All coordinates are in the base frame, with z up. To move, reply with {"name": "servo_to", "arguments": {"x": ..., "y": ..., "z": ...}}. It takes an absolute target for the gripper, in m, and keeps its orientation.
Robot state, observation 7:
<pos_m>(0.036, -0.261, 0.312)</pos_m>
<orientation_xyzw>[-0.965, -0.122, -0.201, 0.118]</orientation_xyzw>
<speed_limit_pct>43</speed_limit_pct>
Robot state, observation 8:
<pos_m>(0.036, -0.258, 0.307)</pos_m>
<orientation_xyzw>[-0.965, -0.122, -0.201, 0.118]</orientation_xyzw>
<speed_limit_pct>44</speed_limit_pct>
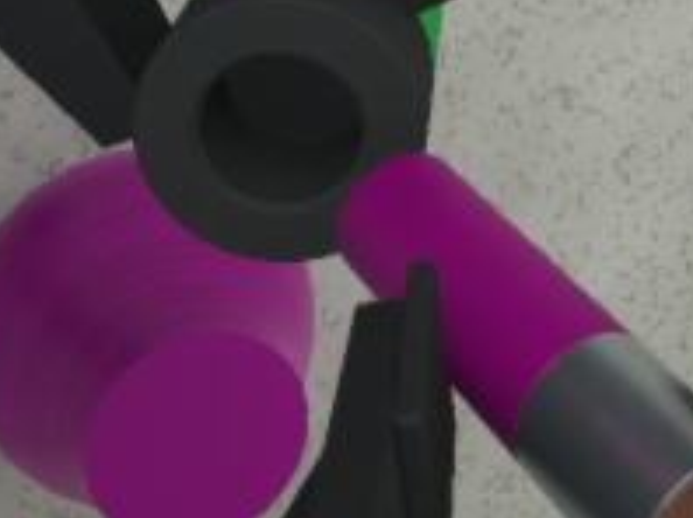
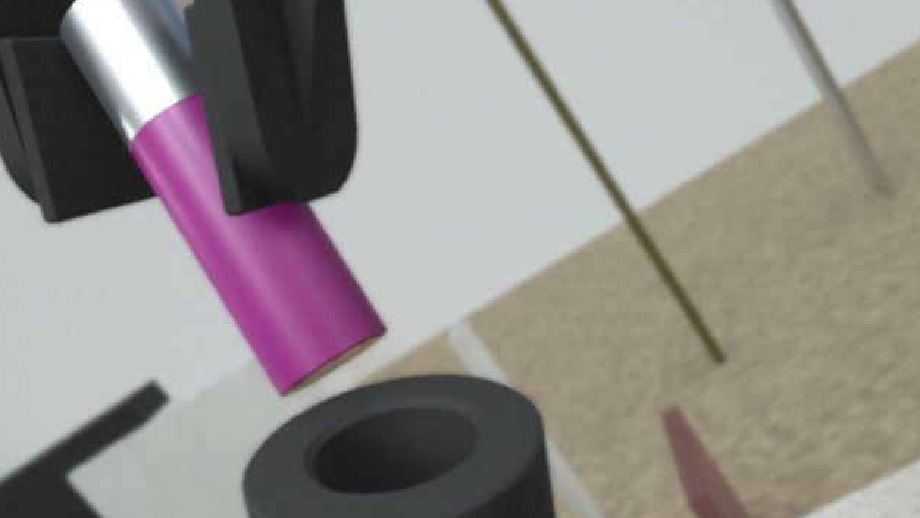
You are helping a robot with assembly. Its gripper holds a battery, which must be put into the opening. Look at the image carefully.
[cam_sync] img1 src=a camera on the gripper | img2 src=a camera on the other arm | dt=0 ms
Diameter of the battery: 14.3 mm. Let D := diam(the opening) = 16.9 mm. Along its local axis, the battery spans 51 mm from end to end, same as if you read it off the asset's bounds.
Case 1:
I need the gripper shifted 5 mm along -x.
{"name": "servo_to", "arguments": {"x": 0.031, "y": -0.258, "z": 0.307}}

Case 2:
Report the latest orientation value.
[-0.965, -0.122, -0.201, 0.118]

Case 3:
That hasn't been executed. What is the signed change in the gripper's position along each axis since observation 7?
(0.000, 0.003, -0.005)
